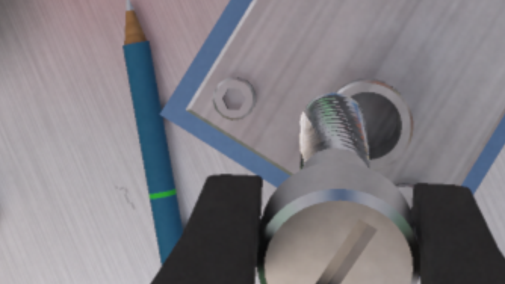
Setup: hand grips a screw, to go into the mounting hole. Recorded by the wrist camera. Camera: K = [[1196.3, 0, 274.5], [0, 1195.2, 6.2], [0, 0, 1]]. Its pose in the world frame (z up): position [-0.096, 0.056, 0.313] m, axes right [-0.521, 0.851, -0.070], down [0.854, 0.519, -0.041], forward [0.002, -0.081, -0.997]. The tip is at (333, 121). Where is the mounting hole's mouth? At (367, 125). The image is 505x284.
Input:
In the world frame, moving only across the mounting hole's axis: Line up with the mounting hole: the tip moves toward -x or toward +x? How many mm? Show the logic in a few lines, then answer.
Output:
Move to the right ≈ 4.4 mm, along [-0.52, 0.85, 0.00]
Move toward the bottom of the picture ≈ 1.6 mm, along [0.85, 0.52, 0.00]
x: 4.4 × -0.52 + 1.6 × 0.85 = -0.9 mm
=> 0.9 mm -x
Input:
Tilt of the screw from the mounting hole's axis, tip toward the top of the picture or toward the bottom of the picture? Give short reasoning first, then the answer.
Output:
Tip at (333, 121)
30 mm back along its center line: (337, 232)
If it were straight, that would be at (326, 138)
The difference has a component of 95.4 px toward the bottom of the picture
At about 10.3 px/mm, that's 95.4 / 10.3 = 9.3 mm
Its tail end leans asin(9.3 / 30) = 18° that way, so its tip points toward the top of the picture
=> up
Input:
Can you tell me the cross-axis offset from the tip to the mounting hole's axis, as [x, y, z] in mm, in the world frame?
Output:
[-0.9, 4.6, 0.0]
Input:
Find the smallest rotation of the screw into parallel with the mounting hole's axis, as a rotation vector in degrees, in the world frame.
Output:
[11, -14, 0]
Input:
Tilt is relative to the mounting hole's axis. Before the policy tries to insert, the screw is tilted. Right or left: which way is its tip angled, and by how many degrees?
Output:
Left, 2 degrees
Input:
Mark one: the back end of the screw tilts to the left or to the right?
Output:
right
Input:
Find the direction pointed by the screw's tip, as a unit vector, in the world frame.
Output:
[-0.25, -0.19, -0.95]
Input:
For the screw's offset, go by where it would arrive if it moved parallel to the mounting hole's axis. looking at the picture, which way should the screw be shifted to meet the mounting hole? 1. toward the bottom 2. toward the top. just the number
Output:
1
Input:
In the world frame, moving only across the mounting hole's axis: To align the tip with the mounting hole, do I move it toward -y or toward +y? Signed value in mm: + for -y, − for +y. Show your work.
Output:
Move to the right ≈ 4.4 mm, along [-0.52, 0.85, 0.00]
Move toward the bottom of the picture ≈ 1.6 mm, along [0.85, 0.52, 0.00]
y: 4.4 × 0.85 + 1.6 × 0.52 = 4.6 mm
=> -4.6
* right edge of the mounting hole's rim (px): (402, 125)
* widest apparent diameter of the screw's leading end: 63 px
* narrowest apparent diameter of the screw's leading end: 58 px
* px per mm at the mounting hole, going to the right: 7.3
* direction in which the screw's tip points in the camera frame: [0.03, -0.27, 0.96]
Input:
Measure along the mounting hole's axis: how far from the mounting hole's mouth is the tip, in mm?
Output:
Unclear when looking along the axis: probably 6 to 23 mm. A side view would settle it.
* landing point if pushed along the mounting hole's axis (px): (336, 114)
